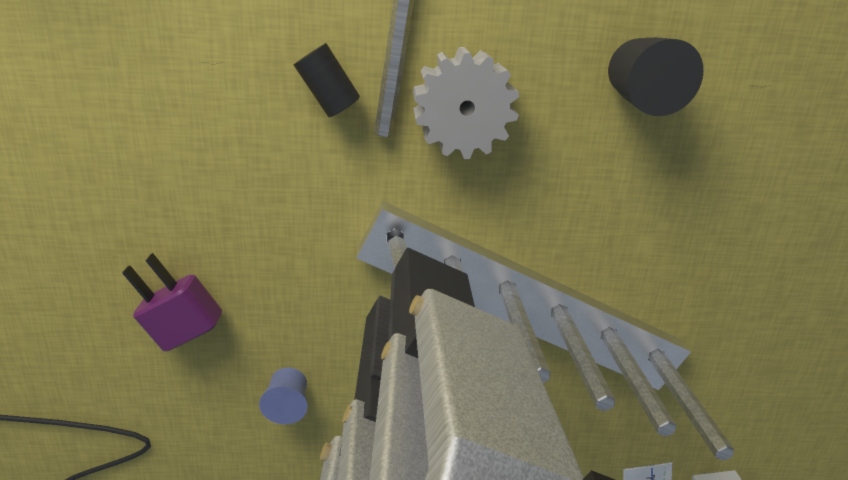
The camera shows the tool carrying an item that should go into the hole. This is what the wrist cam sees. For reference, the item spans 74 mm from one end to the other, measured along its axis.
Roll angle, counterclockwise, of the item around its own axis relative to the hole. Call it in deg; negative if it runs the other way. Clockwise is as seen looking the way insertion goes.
+0.3
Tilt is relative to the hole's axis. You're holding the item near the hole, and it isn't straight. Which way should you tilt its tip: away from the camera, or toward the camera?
toward
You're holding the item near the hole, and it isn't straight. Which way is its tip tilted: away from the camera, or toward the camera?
away
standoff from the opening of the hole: 8 mm
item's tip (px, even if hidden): (396, 244)
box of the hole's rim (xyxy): [386, 229, 403, 245]
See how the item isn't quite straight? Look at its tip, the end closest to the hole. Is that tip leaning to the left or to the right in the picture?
Left
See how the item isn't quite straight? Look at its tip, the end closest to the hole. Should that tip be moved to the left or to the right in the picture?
Right
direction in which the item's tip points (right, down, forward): [-0.12, -0.30, 0.95]
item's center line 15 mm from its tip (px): (400, 255)
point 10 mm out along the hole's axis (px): (395, 247)
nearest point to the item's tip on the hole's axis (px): (395, 245)
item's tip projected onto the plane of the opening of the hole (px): (396, 236)
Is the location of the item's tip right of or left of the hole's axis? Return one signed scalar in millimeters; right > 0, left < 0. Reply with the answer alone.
+1
